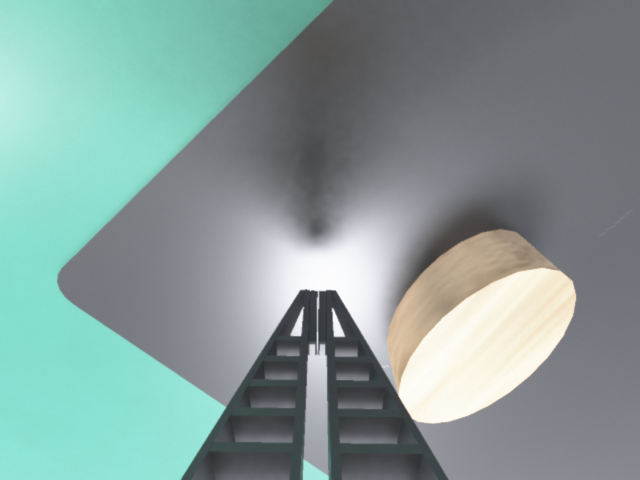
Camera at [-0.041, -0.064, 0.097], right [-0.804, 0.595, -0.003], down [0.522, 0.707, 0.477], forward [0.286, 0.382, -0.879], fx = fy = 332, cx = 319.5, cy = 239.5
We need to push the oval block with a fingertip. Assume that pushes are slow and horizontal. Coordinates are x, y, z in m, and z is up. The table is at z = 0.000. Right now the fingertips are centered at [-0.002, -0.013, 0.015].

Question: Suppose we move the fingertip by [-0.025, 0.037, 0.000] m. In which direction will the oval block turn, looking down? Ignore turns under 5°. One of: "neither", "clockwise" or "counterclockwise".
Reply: neither
